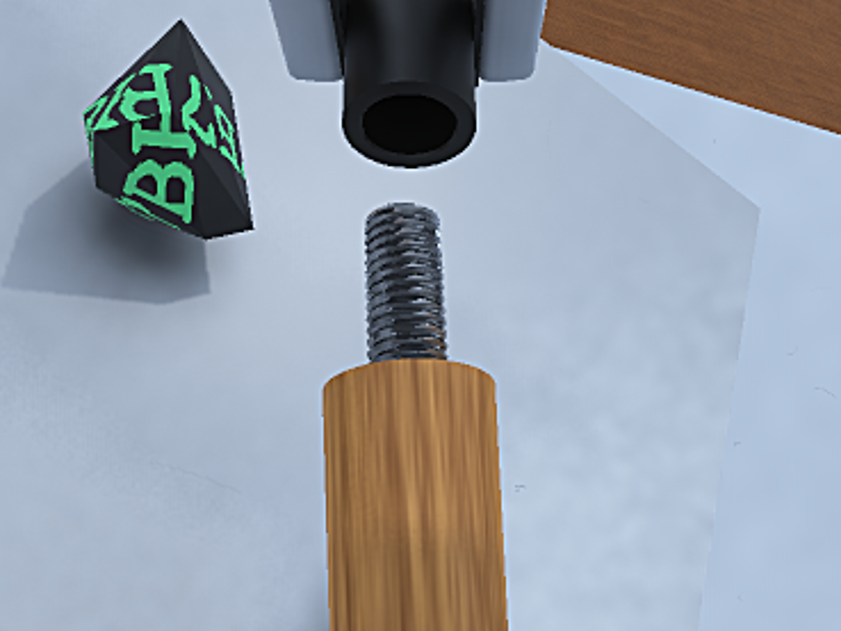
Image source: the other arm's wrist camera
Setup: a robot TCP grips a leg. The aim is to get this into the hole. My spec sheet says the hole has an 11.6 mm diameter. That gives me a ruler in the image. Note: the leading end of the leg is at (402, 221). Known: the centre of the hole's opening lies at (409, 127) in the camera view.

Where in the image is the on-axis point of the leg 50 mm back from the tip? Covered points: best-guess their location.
(418, 620)

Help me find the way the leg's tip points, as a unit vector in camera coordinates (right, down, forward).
[-0.05, -0.93, 0.38]

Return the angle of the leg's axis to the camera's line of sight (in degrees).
58°

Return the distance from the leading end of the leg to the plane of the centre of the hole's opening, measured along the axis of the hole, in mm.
7.5 mm

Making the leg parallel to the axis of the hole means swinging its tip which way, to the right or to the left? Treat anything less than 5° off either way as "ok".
ok

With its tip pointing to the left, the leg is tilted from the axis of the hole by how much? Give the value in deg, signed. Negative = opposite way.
2

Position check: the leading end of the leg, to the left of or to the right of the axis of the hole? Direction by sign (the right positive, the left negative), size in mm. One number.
-0.8

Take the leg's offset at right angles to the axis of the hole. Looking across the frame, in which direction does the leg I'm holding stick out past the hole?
To the left.

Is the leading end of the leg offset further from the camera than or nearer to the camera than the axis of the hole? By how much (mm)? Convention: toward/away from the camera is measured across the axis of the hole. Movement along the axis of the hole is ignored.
further, 9.4 mm

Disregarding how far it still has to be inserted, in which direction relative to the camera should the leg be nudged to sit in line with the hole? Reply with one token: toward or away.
toward

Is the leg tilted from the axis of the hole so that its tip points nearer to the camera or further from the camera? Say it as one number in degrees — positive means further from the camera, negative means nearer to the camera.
-1

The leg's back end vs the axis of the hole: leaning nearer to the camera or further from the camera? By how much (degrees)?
further, 1°

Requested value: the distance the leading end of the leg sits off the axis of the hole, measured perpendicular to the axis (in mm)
9.5 mm
